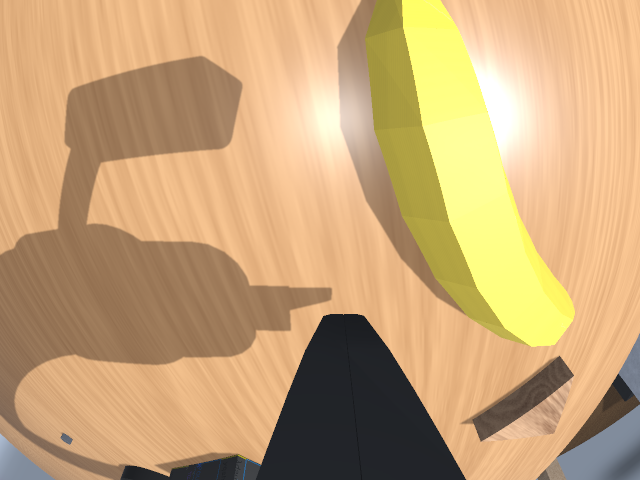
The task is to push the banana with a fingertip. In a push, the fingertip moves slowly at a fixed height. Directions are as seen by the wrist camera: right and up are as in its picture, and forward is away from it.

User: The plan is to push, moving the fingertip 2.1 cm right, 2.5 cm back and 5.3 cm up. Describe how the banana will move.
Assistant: It slides, and turns clockwise by about 15° (seen from above).

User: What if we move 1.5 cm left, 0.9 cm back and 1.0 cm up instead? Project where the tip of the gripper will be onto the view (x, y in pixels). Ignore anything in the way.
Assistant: (291, 291)

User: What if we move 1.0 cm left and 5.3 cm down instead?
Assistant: (313, 450)
